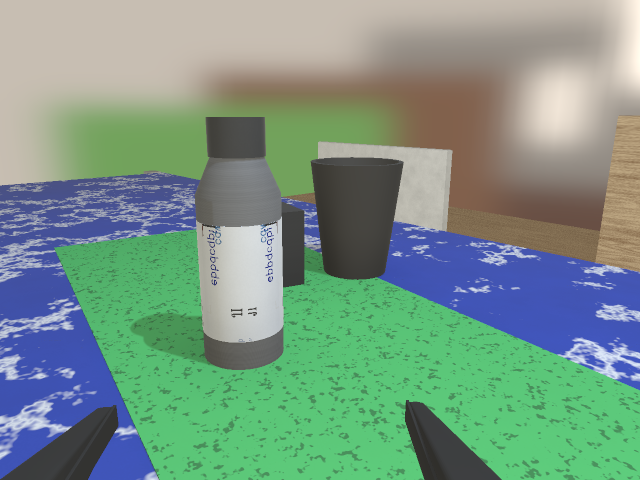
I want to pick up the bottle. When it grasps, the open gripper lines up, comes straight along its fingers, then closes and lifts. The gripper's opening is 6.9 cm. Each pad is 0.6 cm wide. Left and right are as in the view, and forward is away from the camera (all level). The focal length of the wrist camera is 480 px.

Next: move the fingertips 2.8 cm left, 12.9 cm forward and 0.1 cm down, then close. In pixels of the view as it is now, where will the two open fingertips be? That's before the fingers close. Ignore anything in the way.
(167, 259) and (306, 258)

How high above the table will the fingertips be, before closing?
5.3 cm

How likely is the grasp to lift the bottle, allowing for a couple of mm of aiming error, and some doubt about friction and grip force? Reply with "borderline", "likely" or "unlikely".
likely

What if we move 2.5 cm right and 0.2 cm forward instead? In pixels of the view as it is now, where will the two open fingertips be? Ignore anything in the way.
(223, 409) and (502, 404)

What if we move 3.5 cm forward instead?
(164, 345) and (385, 343)

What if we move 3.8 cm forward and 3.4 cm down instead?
(175, 434) and (380, 430)

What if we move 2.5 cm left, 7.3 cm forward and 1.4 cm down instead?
(134, 332) and (309, 330)

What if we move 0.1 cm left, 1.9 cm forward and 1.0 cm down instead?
(145, 405) and (389, 401)
